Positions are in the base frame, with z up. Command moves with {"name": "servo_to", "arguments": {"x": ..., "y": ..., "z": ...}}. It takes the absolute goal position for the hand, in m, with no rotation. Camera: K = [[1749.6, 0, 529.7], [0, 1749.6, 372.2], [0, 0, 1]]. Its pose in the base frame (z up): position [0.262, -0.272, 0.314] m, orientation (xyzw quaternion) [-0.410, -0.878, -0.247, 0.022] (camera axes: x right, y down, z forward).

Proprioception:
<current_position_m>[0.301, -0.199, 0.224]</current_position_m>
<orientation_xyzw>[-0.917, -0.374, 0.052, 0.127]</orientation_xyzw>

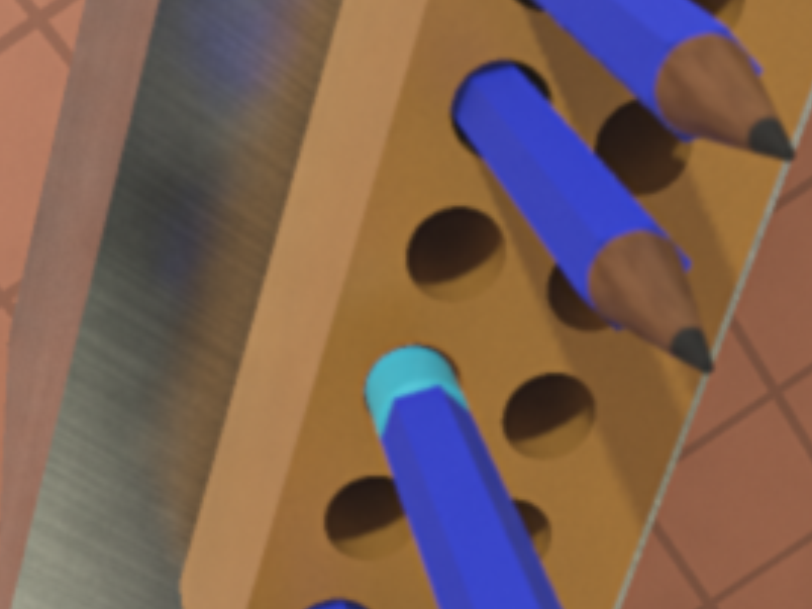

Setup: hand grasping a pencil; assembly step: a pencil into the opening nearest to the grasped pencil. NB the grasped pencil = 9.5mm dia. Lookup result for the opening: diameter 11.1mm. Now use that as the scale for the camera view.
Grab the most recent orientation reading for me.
[-0.917, -0.374, 0.052, 0.127]
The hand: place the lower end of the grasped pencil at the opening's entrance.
{"name": "servo_to", "arguments": {"x": 0.303, "y": -0.195, "z": 0.217}}
